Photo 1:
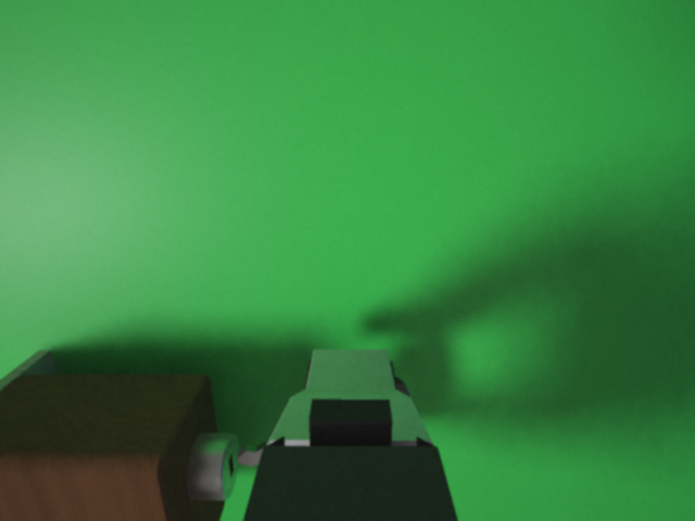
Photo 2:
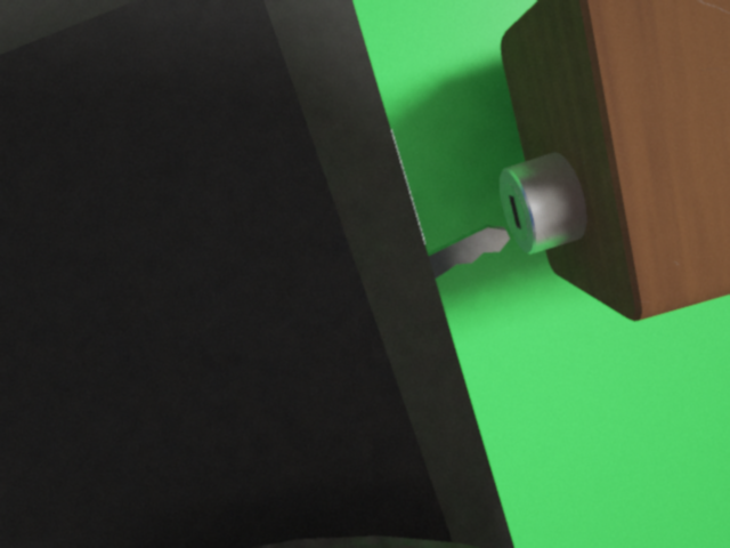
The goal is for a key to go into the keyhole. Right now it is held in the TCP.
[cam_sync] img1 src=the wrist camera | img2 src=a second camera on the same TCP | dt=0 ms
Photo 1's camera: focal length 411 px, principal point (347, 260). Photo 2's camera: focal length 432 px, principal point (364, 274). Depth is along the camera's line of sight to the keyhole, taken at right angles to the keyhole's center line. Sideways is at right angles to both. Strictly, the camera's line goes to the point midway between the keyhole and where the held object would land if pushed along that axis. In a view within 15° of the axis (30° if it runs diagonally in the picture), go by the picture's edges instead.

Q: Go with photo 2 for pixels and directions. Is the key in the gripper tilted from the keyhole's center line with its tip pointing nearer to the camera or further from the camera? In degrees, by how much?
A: nearer, 13°
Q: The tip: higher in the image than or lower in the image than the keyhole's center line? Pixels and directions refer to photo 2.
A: lower
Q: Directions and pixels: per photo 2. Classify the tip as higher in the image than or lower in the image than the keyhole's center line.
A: lower
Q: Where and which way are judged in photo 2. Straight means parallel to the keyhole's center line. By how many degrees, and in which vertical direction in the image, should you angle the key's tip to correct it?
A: 8° down
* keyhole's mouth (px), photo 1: (231, 465)
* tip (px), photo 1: (238, 457)
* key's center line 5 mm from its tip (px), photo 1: (254, 453)
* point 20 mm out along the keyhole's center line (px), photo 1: (295, 466)
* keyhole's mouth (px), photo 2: (515, 212)
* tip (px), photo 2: (507, 232)
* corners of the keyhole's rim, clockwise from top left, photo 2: (508, 194), (513, 196), (521, 229), (516, 227)
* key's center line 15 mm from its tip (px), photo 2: (442, 263)
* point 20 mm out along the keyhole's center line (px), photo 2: (423, 241)
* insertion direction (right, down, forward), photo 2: [0.95, -0.30, -0.09]
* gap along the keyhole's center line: 0.28 cm
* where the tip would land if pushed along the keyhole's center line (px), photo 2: (519, 228)
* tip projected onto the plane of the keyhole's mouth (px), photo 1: (229, 457)
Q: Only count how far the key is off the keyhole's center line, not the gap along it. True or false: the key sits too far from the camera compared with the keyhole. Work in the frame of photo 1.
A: False
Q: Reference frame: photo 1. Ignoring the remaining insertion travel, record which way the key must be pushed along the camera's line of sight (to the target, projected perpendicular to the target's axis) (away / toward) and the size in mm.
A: Away, 2.9 mm
